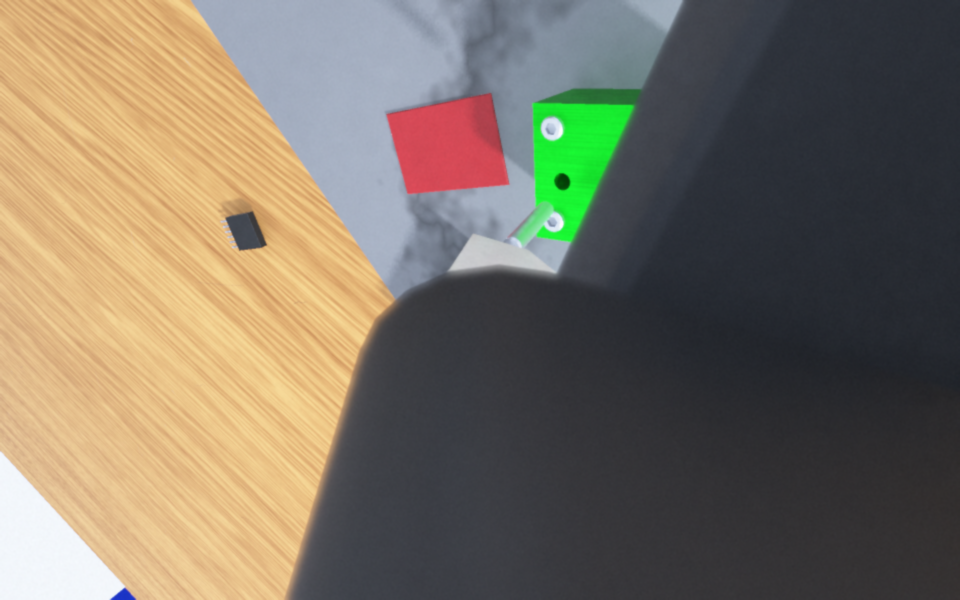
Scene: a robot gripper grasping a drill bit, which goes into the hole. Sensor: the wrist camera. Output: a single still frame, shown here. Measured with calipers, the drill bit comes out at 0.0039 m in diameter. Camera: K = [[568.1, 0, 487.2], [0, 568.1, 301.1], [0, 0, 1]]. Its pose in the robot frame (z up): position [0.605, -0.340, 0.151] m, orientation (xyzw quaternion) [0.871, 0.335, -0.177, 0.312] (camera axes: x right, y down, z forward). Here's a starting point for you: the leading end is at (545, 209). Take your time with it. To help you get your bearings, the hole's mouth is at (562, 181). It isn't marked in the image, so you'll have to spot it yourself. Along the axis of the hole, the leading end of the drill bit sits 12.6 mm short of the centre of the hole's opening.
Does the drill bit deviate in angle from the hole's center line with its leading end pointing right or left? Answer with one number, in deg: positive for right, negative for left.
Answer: -11.0
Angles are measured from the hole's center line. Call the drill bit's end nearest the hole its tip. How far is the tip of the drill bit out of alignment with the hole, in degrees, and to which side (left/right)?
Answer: 11.0 degrees, left
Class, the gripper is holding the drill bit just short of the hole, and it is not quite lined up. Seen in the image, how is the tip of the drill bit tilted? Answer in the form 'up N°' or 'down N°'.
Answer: down 2.9°
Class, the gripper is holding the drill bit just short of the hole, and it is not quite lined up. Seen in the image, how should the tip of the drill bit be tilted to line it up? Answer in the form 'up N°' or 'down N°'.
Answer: up 2.9°
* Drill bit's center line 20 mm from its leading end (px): (520, 237)
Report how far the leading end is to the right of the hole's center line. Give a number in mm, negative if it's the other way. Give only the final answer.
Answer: 2
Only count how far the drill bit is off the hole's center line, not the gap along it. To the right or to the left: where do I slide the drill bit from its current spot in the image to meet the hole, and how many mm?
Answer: To the left, 2 mm
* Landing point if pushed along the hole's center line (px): (568, 193)
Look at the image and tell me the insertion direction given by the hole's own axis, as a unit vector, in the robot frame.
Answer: [0.00, 0.00, -1.00]
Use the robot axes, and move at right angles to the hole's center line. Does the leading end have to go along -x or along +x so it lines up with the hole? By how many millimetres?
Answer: -x, 3 mm
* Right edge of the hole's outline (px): (570, 183)
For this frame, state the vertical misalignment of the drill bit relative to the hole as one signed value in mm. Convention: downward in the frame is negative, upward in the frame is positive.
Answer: -3 mm
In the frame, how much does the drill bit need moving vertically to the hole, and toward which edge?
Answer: 3 mm, toward the top edge
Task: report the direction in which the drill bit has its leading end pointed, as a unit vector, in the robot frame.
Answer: [-0.13, -0.15, -0.98]
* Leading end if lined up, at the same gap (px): (539, 196)
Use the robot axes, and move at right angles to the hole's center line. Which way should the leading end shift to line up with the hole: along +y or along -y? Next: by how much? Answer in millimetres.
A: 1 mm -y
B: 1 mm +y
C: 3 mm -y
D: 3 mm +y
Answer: B
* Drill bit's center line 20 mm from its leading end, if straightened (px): (503, 238)
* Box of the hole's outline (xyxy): [554, 172, 570, 190]
